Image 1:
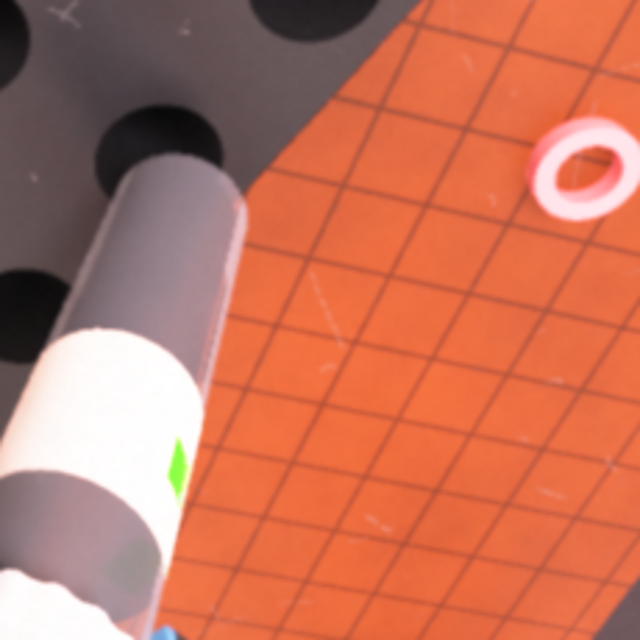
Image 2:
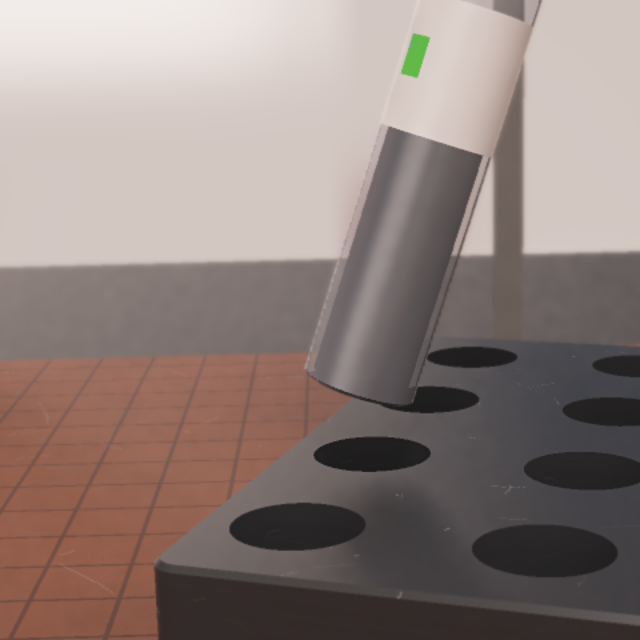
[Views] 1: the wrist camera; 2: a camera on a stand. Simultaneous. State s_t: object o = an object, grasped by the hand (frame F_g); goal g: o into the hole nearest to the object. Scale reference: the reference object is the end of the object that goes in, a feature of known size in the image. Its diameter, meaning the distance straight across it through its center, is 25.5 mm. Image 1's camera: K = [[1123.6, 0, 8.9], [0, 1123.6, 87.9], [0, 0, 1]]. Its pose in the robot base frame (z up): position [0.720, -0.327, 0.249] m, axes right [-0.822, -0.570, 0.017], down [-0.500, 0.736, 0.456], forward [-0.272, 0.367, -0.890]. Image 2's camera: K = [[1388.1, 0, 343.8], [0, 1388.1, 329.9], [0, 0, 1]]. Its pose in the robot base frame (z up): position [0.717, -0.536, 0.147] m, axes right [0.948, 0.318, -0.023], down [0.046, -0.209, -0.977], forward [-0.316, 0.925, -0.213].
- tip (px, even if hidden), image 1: (180, 211)
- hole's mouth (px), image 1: (158, 161)
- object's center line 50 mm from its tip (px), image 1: (126, 370)
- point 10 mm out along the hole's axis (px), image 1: (165, 187)
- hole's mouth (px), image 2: (372, 453)
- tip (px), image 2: (357, 388)
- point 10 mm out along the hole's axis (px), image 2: (371, 410)
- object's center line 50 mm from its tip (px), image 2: (425, 174)
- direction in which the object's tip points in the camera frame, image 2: [-0.29, 0.94, 0.16]
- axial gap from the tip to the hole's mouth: 14.8 mm
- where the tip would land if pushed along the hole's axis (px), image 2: (359, 451)
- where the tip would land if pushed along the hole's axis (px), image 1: (169, 171)
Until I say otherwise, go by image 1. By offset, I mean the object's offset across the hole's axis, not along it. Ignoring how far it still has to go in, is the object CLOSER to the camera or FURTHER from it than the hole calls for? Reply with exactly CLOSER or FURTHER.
FURTHER
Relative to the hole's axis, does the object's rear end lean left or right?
left
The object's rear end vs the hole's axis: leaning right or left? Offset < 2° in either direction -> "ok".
left
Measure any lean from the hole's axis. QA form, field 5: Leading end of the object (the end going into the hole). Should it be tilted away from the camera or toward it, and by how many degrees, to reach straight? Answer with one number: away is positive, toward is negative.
-8°
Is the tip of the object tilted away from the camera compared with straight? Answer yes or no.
yes
